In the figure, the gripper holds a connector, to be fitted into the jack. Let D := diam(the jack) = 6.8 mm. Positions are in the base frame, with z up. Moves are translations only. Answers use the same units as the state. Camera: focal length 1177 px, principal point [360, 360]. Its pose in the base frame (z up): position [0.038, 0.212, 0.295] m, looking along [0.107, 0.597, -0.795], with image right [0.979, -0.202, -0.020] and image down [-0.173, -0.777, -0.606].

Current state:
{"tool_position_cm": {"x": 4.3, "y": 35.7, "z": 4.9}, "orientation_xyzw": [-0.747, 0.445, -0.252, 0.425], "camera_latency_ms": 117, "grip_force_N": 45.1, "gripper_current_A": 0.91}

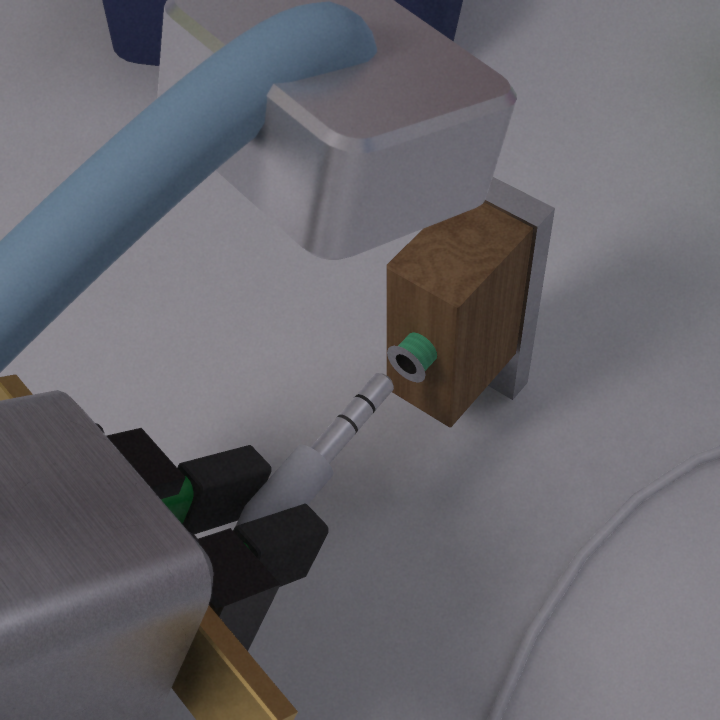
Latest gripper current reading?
0.91 A
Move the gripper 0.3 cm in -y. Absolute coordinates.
{"x": 4.3, "y": 35.4, "z": 4.9}
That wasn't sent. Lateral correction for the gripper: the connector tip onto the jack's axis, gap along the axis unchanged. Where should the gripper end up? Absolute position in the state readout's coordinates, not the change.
{"x": 4.4, "y": 35.6, "z": 5.0}
